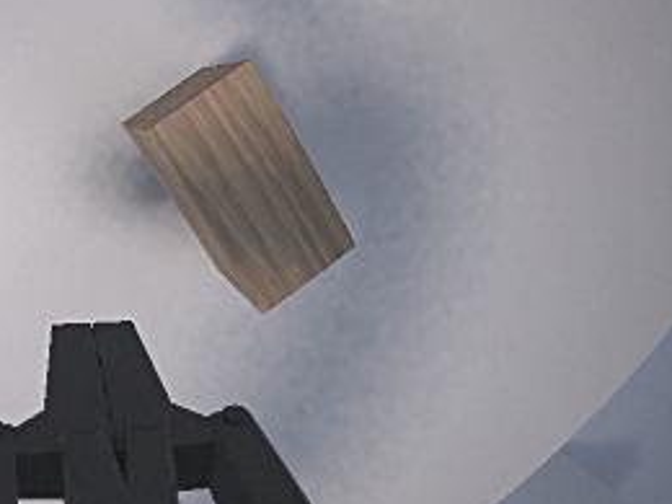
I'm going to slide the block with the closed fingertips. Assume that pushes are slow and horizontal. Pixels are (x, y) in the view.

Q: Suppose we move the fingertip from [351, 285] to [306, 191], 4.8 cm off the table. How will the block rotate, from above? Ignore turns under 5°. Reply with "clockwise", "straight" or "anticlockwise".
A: anticlockwise

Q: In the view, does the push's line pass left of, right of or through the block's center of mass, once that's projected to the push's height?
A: Right of it

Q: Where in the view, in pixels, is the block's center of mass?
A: [231, 179]
